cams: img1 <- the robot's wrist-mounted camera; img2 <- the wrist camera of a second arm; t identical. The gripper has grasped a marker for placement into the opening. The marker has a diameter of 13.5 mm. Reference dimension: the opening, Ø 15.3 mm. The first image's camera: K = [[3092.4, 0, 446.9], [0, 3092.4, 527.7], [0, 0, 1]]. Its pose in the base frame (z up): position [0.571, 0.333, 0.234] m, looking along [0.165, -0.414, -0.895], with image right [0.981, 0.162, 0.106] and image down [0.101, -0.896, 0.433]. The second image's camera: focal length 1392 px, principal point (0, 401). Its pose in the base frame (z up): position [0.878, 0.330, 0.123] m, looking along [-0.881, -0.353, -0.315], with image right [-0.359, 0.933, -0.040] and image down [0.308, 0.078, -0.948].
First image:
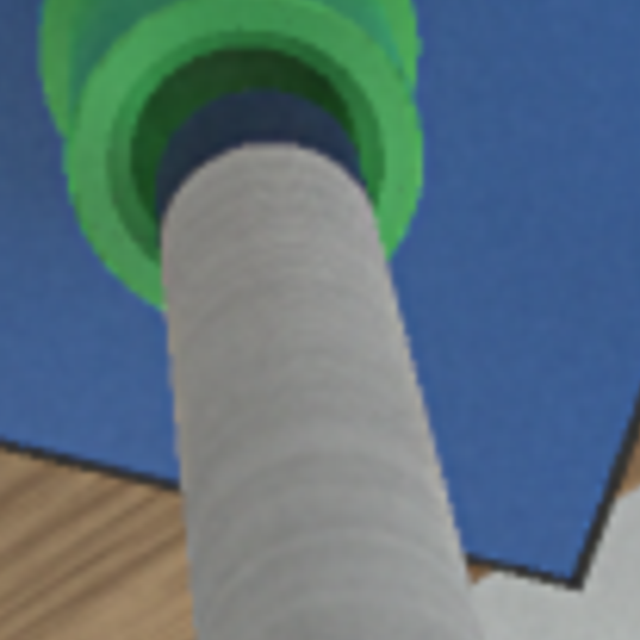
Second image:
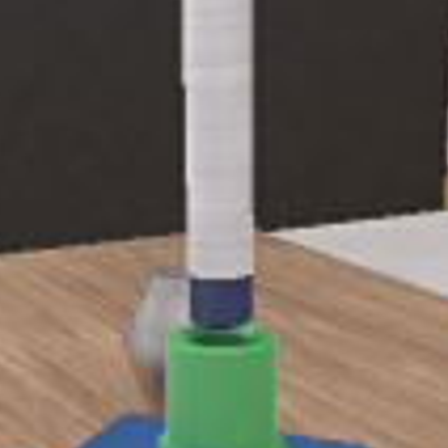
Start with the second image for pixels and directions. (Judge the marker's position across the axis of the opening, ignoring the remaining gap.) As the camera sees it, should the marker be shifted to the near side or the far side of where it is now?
the far side
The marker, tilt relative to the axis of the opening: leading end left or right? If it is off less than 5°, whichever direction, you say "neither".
neither
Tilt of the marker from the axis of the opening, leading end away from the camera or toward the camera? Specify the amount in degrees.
0°
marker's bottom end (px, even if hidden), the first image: (258, 183)
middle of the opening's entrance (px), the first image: (246, 164)
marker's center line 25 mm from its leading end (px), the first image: (285, 336)
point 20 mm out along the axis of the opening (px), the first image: (262, 273)
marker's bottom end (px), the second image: (221, 322)
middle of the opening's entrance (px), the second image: (222, 335)
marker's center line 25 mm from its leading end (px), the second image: (219, 207)
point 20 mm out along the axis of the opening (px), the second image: (223, 245)
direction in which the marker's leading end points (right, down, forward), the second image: [0.06, 0.95, 0.32]
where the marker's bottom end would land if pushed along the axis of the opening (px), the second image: (221, 336)
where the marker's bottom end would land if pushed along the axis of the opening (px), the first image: (255, 167)
